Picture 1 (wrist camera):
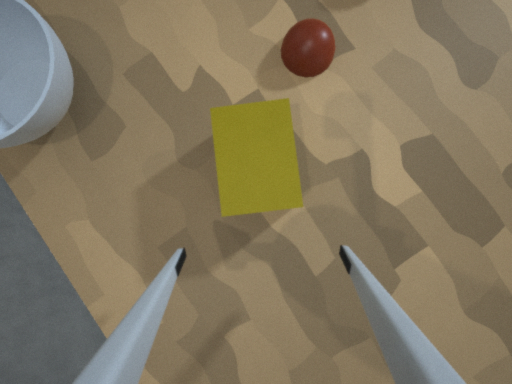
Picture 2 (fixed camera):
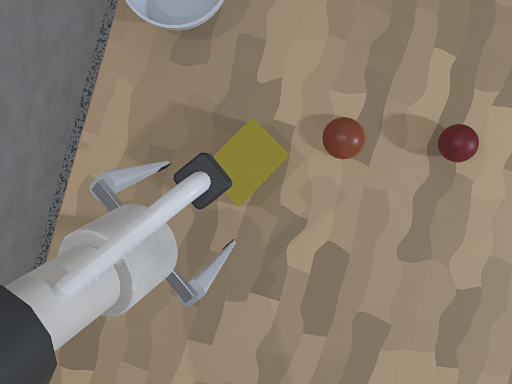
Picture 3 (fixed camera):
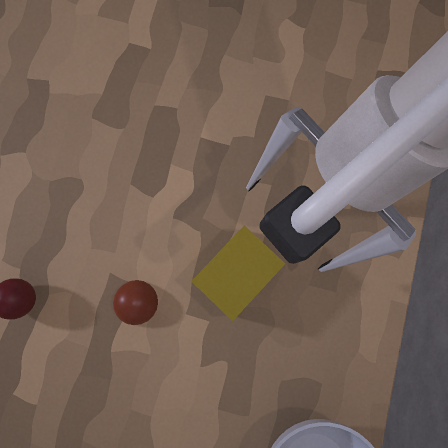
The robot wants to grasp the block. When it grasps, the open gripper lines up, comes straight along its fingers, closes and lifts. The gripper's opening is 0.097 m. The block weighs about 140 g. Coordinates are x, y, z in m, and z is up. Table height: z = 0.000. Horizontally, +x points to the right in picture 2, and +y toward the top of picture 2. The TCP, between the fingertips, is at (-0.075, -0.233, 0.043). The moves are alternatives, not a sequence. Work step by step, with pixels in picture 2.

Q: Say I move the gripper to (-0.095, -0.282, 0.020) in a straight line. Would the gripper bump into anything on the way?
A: Path of the gripper's tip: (200, 203) to (183, 249)
Height above the table: 0.043 m to 0.020 m
Nothing is in the way.
Answer: No.

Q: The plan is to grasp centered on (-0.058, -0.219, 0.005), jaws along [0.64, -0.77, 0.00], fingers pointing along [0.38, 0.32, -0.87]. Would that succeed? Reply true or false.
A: Open fingertips: (191, 154) and (249, 224)
Their height above the table: 0.005 m
Way in: clear.
The fingers overlap it by 0.007 m from their tips.
They meet a corner or a slope.
That's too steep for friction to hold.
Answer: false
